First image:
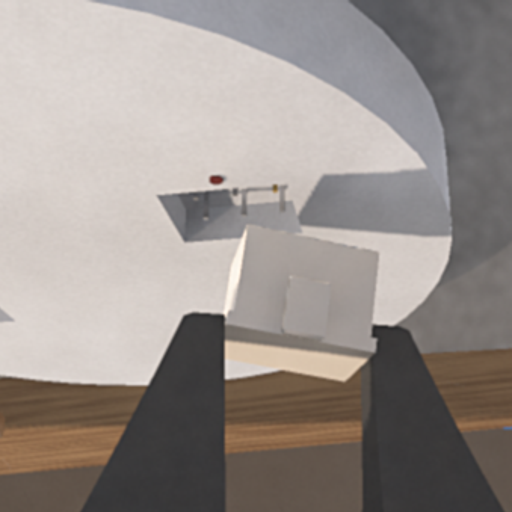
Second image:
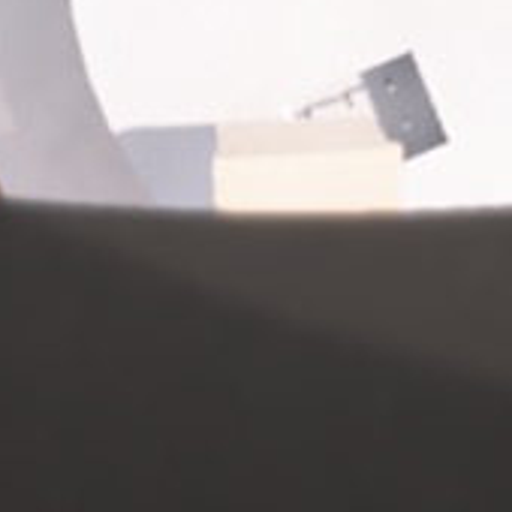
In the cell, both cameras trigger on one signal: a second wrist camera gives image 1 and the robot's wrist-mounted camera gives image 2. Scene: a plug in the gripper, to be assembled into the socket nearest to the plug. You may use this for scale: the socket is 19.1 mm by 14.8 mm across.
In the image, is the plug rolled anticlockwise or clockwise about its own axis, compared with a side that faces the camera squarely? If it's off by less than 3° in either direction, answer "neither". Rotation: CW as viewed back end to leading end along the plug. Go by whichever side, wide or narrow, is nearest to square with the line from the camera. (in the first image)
Clockwise
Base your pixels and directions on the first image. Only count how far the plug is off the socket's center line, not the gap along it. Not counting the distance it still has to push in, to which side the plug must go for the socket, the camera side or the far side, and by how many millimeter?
To the far side, 1.6 mm.
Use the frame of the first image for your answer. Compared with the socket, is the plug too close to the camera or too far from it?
Too close
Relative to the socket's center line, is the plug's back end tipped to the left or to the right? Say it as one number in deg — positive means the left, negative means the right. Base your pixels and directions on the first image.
7
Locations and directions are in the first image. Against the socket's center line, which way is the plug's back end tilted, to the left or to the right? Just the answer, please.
Left
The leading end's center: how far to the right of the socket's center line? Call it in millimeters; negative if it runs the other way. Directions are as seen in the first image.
10.4
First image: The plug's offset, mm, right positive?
10.4 mm
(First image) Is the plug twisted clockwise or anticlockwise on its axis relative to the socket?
Clockwise
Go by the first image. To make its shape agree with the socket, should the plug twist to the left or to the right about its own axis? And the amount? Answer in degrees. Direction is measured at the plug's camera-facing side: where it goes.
22° left
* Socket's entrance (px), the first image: [232, 214]
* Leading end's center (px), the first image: [302, 257]
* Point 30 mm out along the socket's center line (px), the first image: [228, 406]
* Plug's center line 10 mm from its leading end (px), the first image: [294, 321]
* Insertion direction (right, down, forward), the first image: [0.00, -0.94, 0.34]
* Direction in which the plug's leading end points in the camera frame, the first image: [0.13, -0.94, 0.31]
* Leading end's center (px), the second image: [294, 173]
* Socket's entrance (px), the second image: [367, 124]
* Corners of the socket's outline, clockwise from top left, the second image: [280, 104], [412, 49], [450, 142], [322, 195]
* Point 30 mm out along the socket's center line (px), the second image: [395, 222]
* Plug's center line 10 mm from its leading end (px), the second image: [305, 201]
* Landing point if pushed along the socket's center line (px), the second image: [294, 151]
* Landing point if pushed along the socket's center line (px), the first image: [302, 210]
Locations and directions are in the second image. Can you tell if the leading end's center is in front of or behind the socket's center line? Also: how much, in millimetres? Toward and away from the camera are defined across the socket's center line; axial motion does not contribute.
2.3 mm behind
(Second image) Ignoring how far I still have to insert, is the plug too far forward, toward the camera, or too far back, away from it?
It's too far back.
